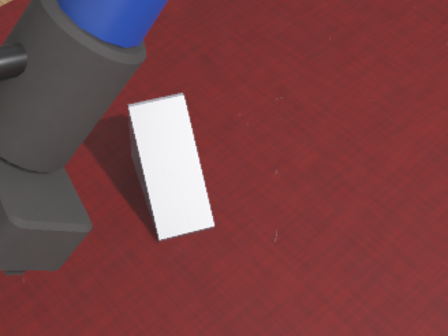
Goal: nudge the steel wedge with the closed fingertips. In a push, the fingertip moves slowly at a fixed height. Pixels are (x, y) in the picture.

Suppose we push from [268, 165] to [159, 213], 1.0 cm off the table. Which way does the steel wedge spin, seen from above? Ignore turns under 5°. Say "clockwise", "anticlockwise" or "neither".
clockwise
